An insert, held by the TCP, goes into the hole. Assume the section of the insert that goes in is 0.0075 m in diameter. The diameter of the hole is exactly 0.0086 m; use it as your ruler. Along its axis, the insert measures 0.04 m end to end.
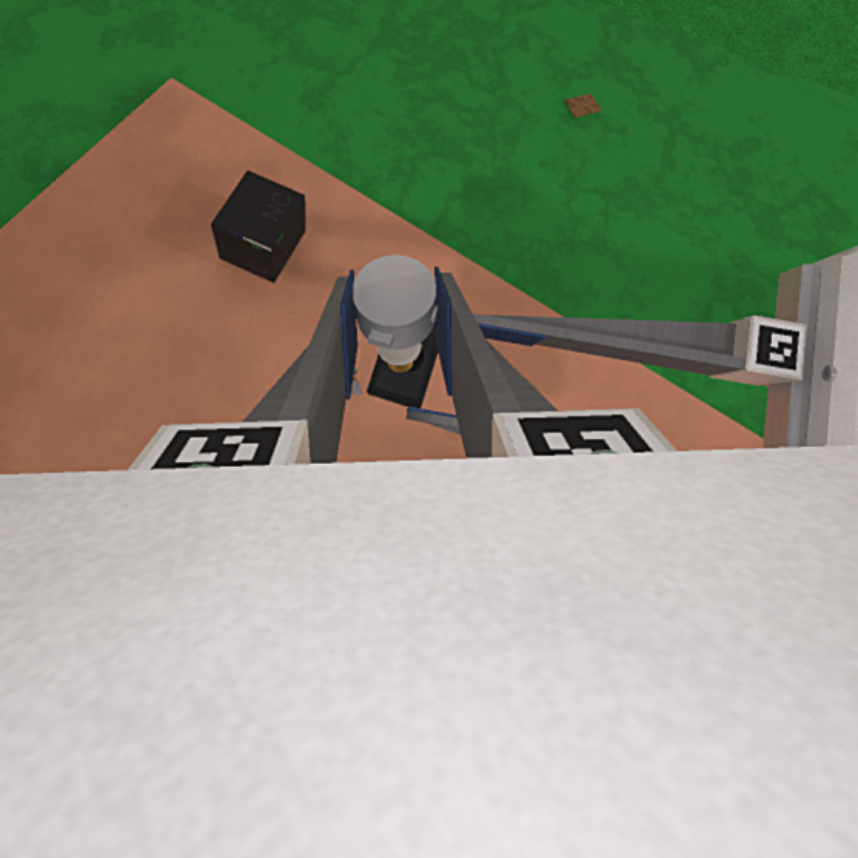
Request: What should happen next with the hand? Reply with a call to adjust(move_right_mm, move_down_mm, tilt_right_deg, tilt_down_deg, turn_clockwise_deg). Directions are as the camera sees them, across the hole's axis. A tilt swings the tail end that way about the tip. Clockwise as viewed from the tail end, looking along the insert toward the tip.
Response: adjust(2.4, -1.5, 2, 20, 0)
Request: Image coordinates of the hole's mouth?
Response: (408, 357)
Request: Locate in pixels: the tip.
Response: (400, 361)
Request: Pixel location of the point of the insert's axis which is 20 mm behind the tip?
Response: (397, 328)
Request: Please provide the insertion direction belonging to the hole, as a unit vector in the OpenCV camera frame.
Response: [0.02, 0.15, 0.99]
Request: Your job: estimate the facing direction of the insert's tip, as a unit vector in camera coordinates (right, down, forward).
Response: [0.05, 0.48, 0.88]
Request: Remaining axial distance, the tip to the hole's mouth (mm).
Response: Can't tell exactly from nearly end-on: probably 0 to 17 mm. A side view would help.
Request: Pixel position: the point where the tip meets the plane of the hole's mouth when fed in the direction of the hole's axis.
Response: (400, 361)
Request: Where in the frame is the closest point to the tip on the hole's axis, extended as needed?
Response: (408, 356)
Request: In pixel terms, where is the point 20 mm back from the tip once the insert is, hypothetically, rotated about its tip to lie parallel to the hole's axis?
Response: (400, 353)
